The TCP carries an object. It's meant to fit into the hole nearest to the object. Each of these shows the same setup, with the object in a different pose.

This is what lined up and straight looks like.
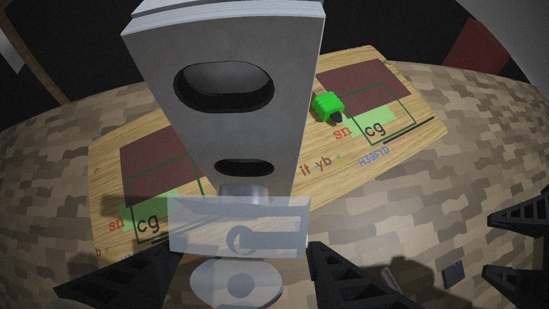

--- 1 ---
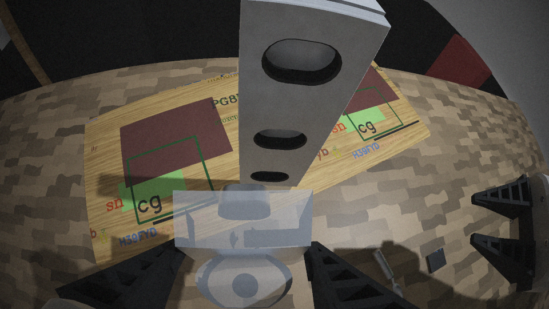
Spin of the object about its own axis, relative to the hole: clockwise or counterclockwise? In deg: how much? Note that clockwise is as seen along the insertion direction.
Counterclockwise, 4°

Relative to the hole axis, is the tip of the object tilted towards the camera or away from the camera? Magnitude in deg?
Away, 8°

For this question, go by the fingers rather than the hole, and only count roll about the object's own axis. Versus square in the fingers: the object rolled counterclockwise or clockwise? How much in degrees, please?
Clockwise, 4°

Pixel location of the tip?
[244, 191]

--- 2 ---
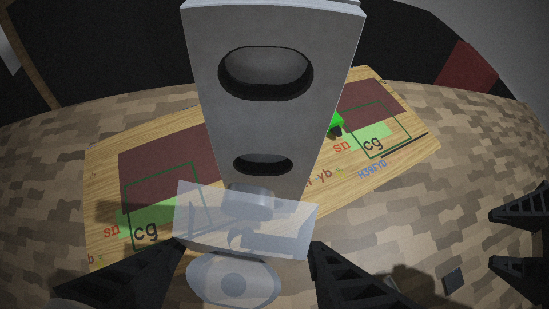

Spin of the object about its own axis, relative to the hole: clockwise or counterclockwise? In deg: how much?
Clockwise, 4°

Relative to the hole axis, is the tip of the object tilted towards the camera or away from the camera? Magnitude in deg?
Away, 1°

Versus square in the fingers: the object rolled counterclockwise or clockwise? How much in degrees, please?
Clockwise, 7°

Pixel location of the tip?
[250, 191]

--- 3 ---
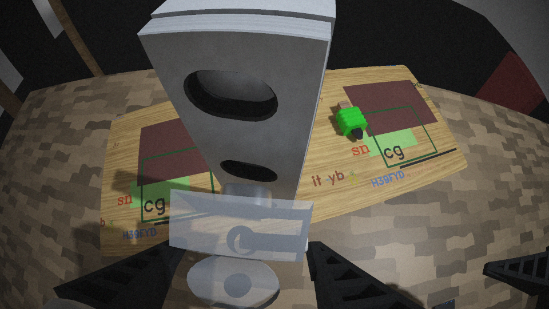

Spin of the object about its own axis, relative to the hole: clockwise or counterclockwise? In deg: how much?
Clockwise, 1°

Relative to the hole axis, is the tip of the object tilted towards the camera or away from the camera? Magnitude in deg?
Away, 2°

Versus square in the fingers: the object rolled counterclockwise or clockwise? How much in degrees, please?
0°

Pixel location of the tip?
[246, 189]

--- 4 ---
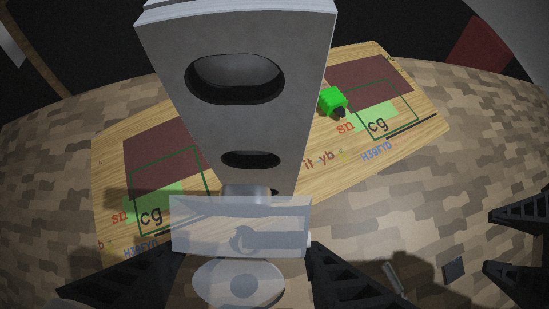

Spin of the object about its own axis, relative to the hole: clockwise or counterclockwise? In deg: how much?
Counterclockwise, 3°

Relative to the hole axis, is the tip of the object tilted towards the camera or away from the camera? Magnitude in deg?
Away, 2°

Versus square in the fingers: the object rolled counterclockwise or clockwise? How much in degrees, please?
Counterclockwise, 3°

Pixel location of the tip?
[245, 189]

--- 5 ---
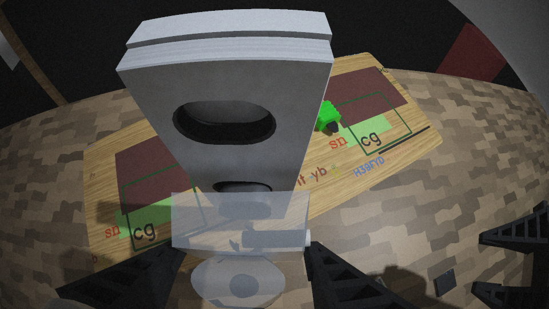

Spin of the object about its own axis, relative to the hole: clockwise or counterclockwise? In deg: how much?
Counterclockwise, 6°

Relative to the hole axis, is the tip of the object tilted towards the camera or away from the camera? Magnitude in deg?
Away, 6°

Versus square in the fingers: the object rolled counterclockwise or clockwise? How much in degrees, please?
Counterclockwise, 4°

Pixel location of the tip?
[245, 190]

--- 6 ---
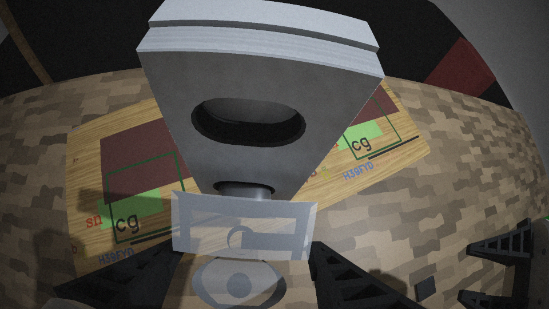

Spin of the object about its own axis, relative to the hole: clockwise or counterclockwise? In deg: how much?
0°

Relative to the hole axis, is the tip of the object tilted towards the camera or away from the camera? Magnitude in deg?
0°

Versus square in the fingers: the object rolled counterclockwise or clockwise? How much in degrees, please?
Clockwise, 8°

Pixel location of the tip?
[245, 189]

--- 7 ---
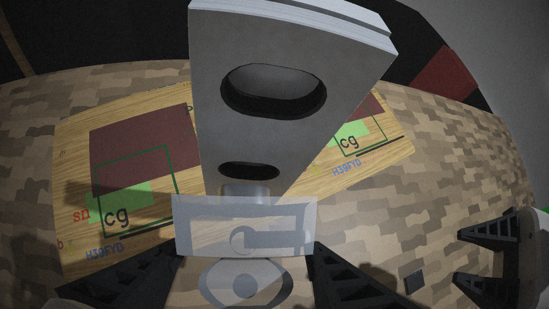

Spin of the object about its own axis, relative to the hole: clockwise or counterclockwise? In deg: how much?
Counterclockwise, 4°

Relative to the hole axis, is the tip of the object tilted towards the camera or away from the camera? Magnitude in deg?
0°

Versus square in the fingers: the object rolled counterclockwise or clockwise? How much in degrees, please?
Clockwise, 9°

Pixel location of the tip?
[243, 189]
